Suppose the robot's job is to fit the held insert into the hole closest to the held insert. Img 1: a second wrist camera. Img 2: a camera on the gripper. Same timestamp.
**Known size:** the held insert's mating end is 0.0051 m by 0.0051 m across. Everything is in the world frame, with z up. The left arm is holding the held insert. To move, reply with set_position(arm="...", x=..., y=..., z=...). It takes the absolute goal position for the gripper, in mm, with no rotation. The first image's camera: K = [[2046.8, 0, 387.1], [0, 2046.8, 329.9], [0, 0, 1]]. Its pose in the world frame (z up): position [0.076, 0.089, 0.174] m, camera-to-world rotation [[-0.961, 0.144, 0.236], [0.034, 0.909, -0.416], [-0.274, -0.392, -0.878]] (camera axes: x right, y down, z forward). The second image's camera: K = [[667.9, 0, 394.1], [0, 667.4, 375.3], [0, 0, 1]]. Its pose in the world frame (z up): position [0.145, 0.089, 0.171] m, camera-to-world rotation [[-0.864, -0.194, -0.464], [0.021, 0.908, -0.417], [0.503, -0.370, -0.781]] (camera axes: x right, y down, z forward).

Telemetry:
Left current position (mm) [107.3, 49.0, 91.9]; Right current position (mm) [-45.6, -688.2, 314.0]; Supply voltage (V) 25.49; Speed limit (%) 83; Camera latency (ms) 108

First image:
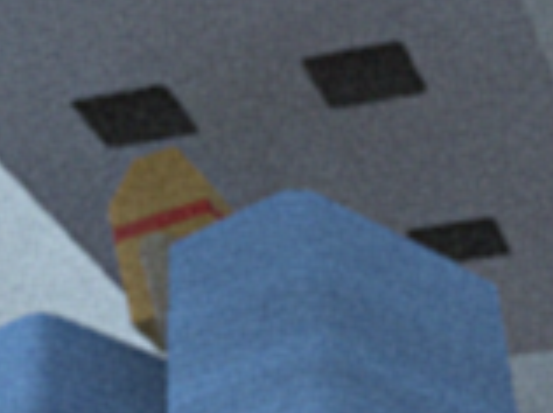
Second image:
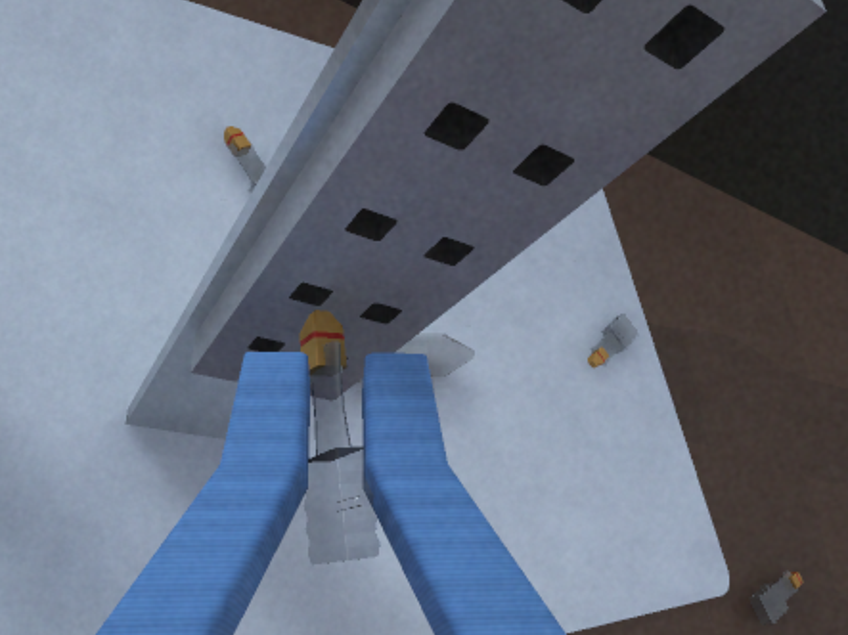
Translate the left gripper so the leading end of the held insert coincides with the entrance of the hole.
set_position(arm="left", x=108.7, y=46.1, z=91.8)
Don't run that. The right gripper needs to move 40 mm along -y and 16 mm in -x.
set_position(arm="right", x=-61.6, y=-728.2, z=314.0)
